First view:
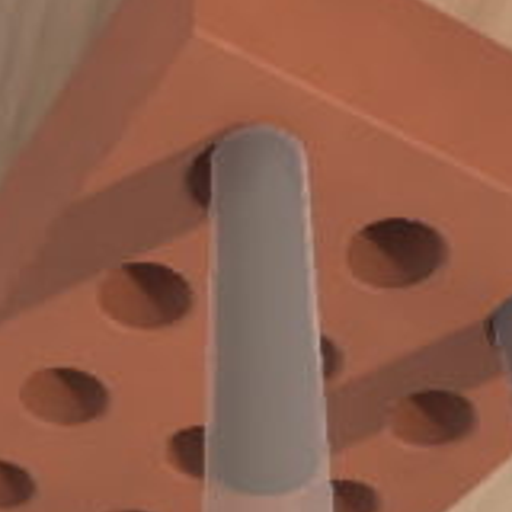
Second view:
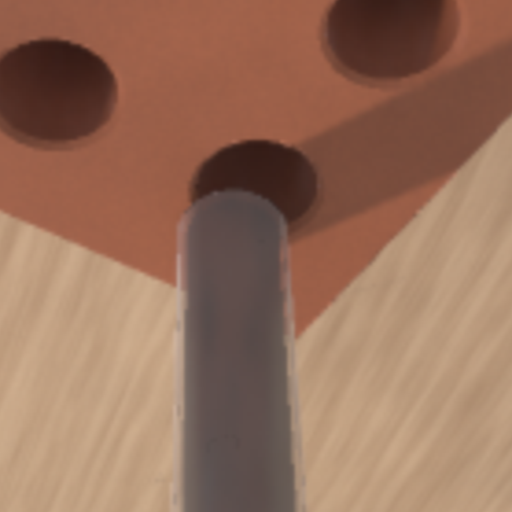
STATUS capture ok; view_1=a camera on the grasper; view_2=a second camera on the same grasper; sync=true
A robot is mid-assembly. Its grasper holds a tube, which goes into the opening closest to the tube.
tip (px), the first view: [258, 157]
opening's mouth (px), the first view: [238, 184]
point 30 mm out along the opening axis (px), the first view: [238, 332]
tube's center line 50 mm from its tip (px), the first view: [266, 440]
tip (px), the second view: [232, 227]
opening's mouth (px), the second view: [257, 191]
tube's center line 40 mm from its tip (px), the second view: [238, 474]
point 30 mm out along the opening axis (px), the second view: [265, 370]
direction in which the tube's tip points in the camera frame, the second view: [0.01, -0.59, 0.80]
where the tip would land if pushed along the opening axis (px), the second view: [232, 224]
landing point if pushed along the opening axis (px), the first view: [258, 155]
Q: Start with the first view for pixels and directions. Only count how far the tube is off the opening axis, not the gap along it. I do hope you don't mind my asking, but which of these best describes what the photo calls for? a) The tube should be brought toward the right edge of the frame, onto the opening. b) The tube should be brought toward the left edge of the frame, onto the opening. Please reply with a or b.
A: b
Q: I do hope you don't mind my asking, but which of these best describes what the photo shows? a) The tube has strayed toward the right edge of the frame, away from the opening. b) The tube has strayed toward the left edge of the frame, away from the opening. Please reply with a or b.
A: a
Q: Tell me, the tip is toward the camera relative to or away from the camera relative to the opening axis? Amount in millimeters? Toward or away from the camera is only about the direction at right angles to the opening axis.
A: toward, 5.7 mm
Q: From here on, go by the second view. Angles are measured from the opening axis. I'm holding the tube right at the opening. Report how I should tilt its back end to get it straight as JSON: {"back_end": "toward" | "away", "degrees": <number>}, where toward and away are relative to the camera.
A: {"back_end": "away", "degrees": 2}
